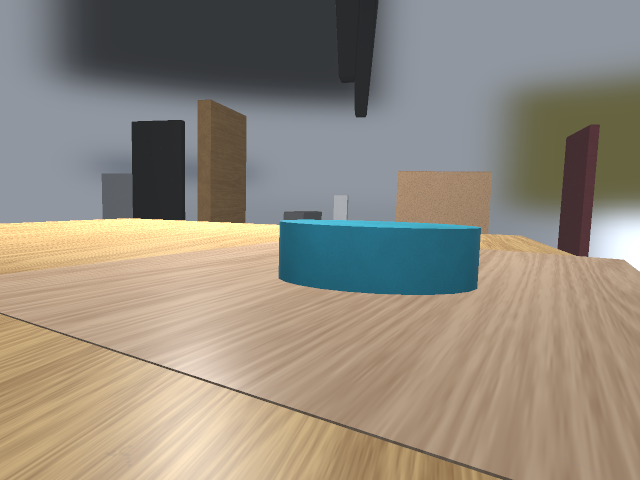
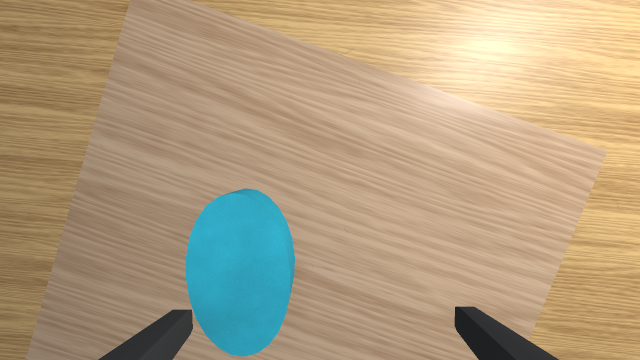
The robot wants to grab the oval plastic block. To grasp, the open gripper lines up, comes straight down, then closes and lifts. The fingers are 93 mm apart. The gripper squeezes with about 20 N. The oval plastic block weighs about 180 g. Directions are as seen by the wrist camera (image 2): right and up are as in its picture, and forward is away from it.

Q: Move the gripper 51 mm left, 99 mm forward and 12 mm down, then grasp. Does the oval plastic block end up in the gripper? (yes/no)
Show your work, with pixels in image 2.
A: Open fingertips: (189, 263) and (315, 262)
Their height above the table: 15 mm
Way in: clear.
The fingers overlap it by 17 mm from their tips.
Width at the pads: 69 mm
Once gripped, the pads press on it head-on.
Weight: about 180 g
Center of mass: (245, 266), 3 mm horizontally from the middle of where it's gripped
The pads can hold that.
Answer: yes
